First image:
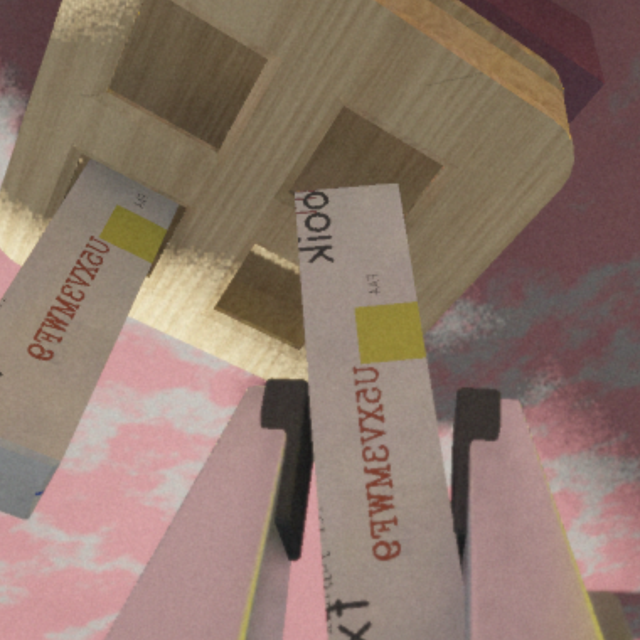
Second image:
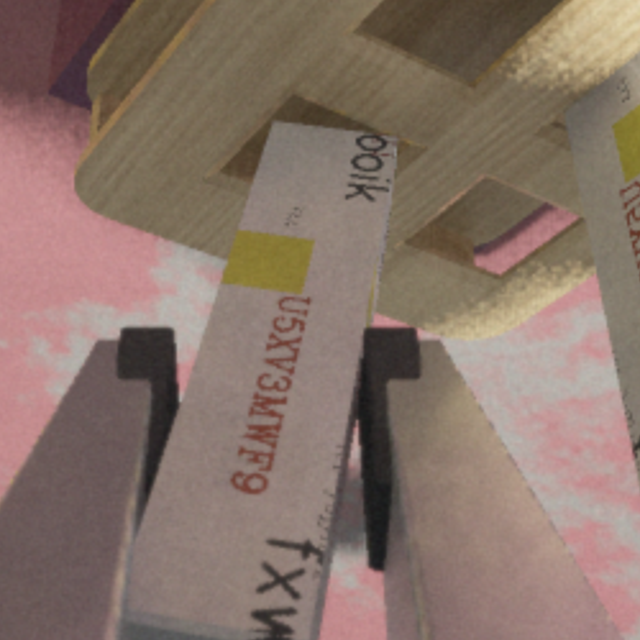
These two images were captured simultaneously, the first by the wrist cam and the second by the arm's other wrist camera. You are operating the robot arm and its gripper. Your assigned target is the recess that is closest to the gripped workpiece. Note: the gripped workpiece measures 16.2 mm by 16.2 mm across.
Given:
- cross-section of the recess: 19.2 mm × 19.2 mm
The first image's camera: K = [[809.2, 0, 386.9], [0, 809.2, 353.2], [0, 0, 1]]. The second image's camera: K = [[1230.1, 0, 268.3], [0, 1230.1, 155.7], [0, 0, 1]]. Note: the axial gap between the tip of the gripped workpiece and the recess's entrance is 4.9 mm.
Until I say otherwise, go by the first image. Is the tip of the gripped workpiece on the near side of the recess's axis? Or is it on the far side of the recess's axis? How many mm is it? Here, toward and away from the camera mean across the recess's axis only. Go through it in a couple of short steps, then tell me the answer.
The first image: leading end at (348, 218), recess at (364, 183)
The second image: leading end at (332, 176), recess at (313, 164)
Let g be the gap along the axis, d the offset away from the first image's camera, and s the offset to the right in the first image
s ≈ -1.6 mm
In the first image it looks 6.0 mm out along the axis: 0.54 g + 0.84 d + 0.01 s = 6.0
In the second image it looks 1.6 mm out along the axis: 0.78 g - 0.61 d - 0.14 s = 1.6
Solving: g = 4.9 mm, d = 4.0 mm
Answer: 4.0 mm to the far side
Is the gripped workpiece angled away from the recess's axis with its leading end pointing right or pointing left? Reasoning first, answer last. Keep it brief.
Leading end at (348, 218)
50 mm back along its center line: (381, 505)
If it were straight, that would be at (303, 456)
The difference has a component of 88.9 px right
At about 7.86 px/mm, that's 88.9 / 7.86 = 11.3 mm
Its tail end leans asin(11.3 / 50) = 13° that way, so its leading end points left
Answer: left
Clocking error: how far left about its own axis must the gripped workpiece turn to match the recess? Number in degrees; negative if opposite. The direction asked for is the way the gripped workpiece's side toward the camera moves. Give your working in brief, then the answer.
Across its leading end, its midline runs from (303, 222) to (392, 214)
Matched to the recess, that would run from (308, 205) to (385, 230)
So it's rolled about 32° left
Answer: -32
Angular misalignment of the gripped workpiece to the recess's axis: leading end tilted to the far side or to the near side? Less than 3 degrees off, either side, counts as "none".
near side
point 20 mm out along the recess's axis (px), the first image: (351, 257)
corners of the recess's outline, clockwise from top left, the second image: (293, 100), (411, 150), (331, 221), (218, 178)
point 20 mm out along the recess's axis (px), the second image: (317, 286)
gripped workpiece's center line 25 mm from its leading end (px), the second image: (302, 301)
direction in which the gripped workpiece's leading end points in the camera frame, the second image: [0.18, -0.57, 0.80]
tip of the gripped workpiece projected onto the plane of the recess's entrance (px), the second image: (331, 147)
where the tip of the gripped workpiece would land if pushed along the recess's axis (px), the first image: (351, 201)
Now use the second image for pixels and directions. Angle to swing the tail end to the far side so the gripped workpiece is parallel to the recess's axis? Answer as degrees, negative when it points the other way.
16
